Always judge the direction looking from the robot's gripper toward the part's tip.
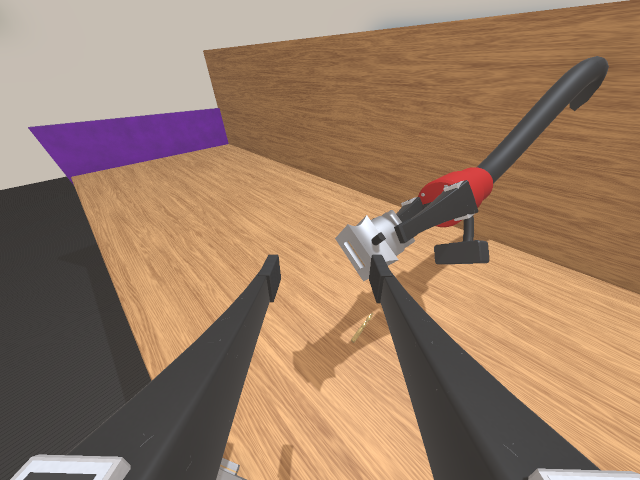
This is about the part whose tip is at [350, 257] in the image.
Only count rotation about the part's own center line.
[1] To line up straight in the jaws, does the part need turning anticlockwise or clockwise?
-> Anticlockwise
